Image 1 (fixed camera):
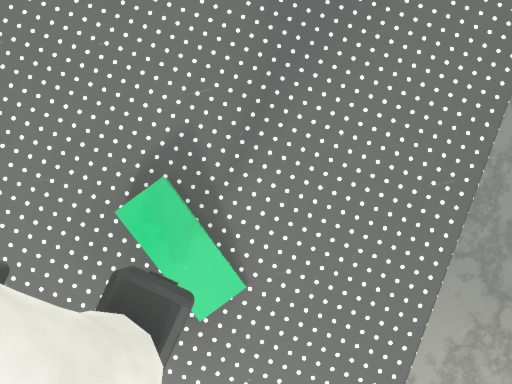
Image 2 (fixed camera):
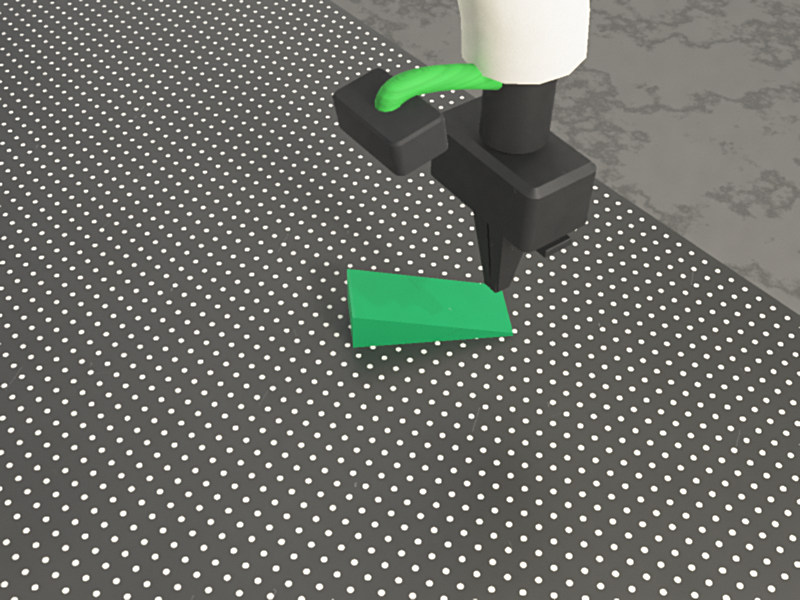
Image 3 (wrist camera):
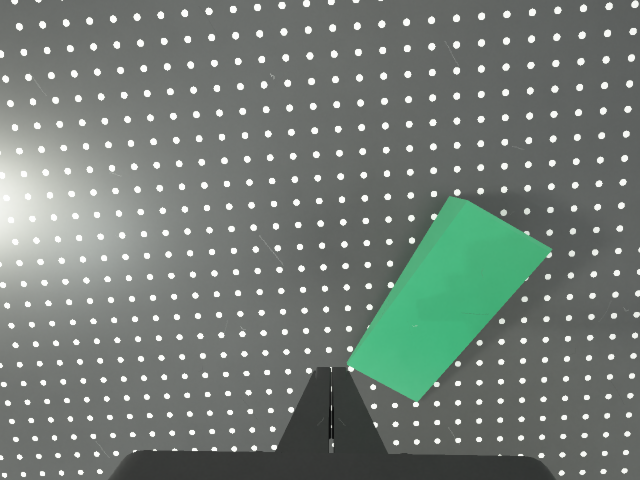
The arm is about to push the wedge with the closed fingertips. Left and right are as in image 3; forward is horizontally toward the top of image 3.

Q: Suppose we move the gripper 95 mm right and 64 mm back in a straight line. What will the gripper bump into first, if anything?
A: Nothing
